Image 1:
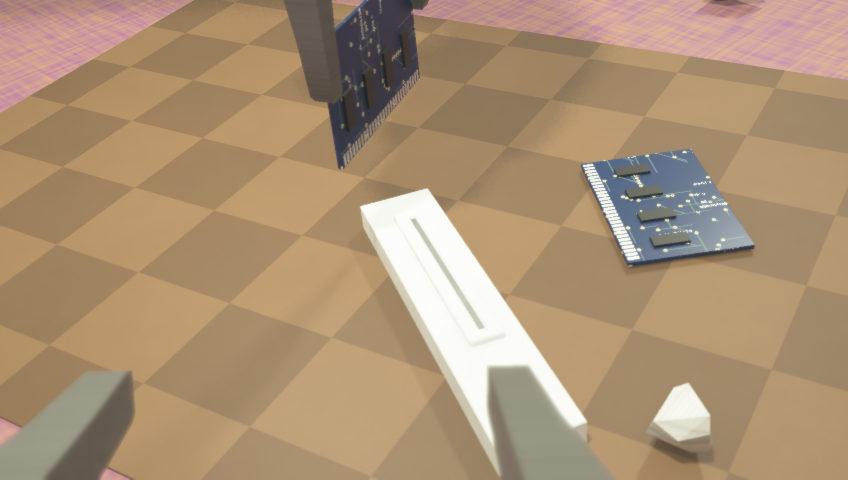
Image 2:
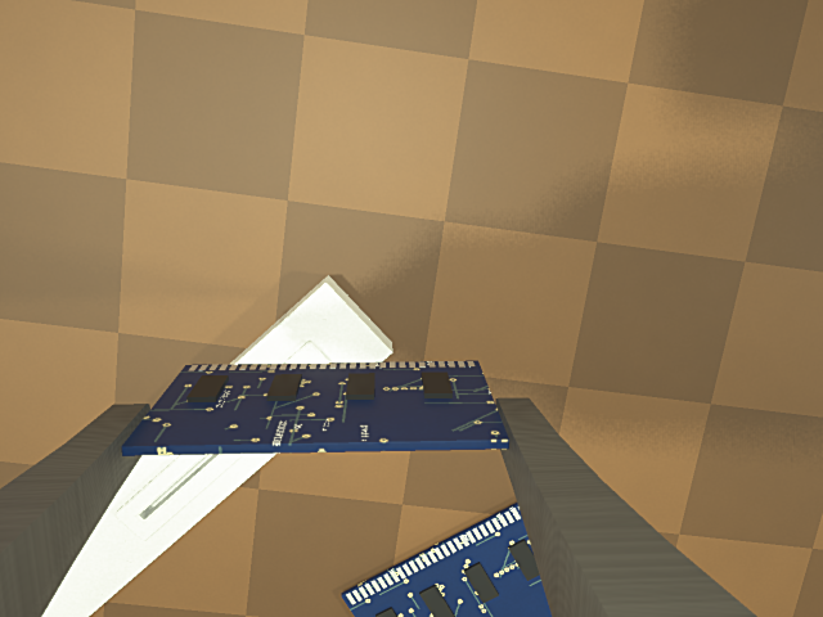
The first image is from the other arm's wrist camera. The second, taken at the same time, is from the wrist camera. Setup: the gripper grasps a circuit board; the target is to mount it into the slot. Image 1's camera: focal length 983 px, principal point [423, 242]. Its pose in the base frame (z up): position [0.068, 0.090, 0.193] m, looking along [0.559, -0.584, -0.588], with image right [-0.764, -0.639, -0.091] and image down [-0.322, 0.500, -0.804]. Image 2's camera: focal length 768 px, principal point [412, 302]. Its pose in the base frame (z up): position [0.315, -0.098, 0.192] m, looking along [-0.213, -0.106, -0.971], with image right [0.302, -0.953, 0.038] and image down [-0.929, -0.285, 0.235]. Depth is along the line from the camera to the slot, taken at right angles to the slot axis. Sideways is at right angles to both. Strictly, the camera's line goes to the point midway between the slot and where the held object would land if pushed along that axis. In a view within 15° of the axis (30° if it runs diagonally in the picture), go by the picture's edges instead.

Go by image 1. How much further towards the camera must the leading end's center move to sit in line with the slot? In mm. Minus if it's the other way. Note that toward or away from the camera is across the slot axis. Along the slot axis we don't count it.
40

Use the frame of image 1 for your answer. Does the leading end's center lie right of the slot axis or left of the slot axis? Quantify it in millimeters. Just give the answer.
14 mm left

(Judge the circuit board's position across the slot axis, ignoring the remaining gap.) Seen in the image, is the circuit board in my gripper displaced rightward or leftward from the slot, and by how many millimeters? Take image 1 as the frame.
Leftward, 14 mm

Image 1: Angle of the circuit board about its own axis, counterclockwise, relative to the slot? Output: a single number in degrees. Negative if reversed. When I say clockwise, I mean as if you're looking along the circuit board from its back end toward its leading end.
-42

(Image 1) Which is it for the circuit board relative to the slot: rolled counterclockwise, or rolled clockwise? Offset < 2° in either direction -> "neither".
Clockwise
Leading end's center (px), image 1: [382, 120]
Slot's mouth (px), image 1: [444, 267]
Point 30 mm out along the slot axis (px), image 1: [436, 184]
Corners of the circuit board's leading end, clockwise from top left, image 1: [414, 79], [418, 79], [344, 168], [339, 167]
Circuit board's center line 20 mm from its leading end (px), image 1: [374, 63]
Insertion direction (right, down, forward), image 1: [0.09, 0.80, 0.59]
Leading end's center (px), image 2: [333, 366]
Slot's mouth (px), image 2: [224, 445]
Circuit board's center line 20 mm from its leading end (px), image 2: [326, 401]
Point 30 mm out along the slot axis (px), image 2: [196, 503]
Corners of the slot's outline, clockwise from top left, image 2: [139, 514], [306, 367], [312, 372], [145, 520]
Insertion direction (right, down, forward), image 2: [-0.04, -0.24, 0.97]
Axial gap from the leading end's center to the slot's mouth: 30 mm
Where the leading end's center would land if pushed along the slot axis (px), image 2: [340, 327]
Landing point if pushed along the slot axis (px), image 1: [392, 199]
